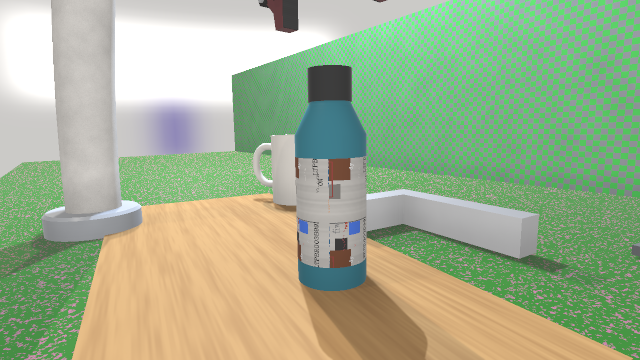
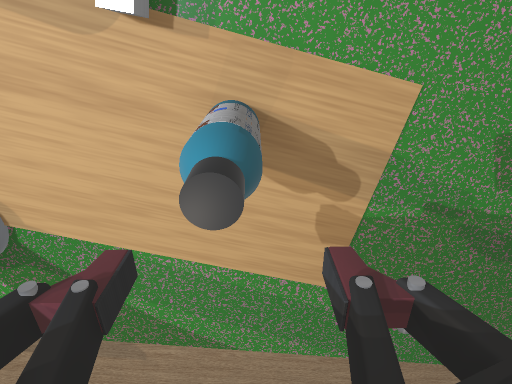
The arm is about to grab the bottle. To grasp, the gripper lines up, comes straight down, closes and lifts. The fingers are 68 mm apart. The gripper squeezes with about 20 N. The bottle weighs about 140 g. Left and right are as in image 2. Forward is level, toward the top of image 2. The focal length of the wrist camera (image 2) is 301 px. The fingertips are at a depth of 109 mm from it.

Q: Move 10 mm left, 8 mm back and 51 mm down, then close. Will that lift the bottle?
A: No

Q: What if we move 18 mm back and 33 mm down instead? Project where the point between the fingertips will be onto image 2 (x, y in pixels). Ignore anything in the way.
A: [235, 247]

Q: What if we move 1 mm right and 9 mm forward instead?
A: [232, 241]
